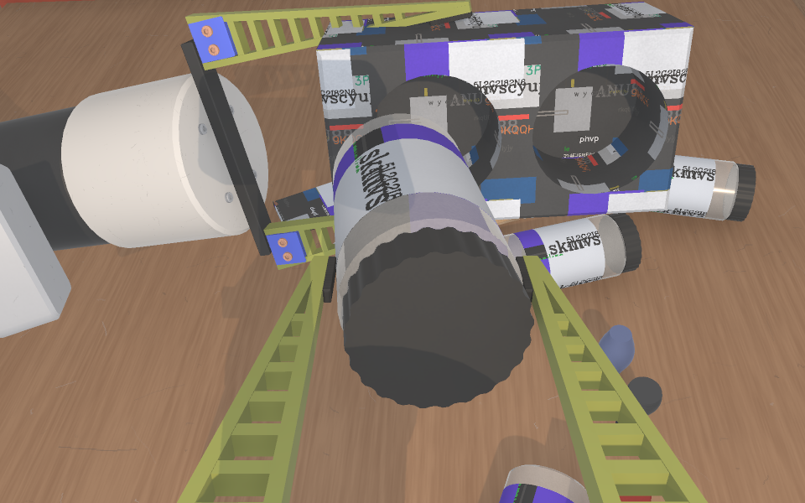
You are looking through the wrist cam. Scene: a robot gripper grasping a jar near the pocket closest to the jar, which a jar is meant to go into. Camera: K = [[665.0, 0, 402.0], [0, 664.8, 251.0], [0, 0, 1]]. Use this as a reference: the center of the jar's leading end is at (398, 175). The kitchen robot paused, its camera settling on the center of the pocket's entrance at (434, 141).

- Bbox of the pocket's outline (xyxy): [367, 74, 501, 202]
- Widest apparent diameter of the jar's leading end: 119 px
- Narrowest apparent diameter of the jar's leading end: 110 px
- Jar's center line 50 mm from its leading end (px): (414, 239)
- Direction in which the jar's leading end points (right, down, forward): [-0.11, -0.48, 0.87]
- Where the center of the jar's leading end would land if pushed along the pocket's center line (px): (398, 157)
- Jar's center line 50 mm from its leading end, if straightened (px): (397, 240)
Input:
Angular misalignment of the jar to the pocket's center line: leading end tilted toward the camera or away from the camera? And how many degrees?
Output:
0°
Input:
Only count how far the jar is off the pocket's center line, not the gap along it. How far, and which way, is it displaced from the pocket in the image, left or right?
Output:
14.3 mm left
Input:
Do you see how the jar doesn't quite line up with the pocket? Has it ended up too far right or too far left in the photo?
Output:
It's ended up too far left.
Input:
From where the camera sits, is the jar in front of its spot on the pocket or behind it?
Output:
behind
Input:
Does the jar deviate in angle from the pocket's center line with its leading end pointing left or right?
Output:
Left
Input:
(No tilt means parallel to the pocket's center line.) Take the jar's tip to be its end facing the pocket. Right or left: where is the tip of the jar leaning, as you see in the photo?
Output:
left
